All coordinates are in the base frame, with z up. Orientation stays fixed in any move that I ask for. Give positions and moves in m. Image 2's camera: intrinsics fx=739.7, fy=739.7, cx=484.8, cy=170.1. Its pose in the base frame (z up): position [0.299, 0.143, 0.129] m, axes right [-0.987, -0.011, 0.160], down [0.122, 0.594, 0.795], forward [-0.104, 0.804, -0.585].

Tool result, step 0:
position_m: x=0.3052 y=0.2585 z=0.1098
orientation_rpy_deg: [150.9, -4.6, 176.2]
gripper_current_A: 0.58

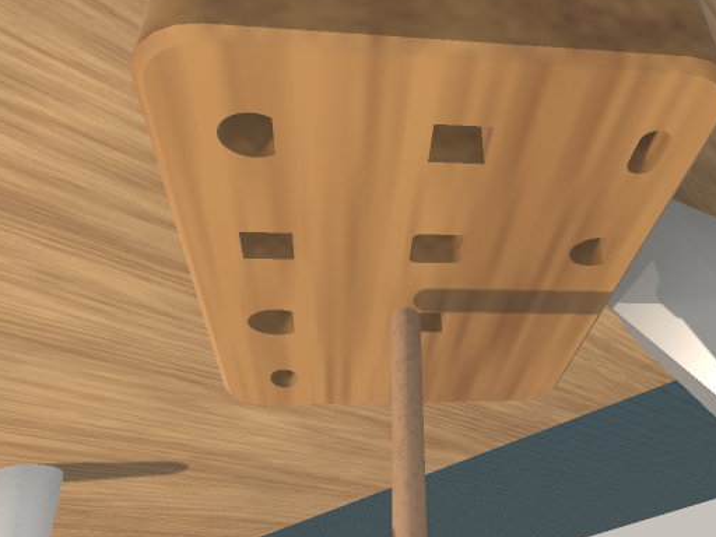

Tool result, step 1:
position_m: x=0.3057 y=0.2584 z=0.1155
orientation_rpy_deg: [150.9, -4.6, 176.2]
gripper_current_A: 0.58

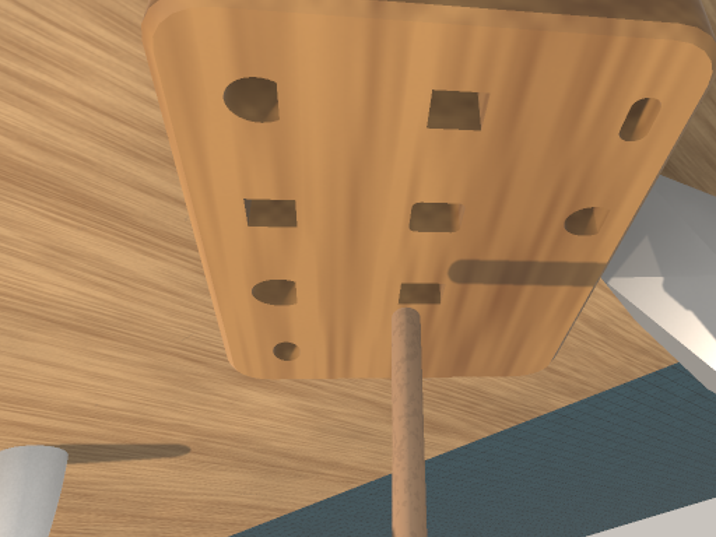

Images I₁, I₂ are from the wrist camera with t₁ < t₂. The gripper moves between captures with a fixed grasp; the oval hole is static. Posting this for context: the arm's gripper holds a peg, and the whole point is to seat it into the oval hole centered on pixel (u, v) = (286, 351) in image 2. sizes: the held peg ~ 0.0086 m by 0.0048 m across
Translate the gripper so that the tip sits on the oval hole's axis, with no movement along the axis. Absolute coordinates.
x=0.3323 y=0.2887 z=0.1137
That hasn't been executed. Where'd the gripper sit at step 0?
x=0.3052 y=0.2585 z=0.1098
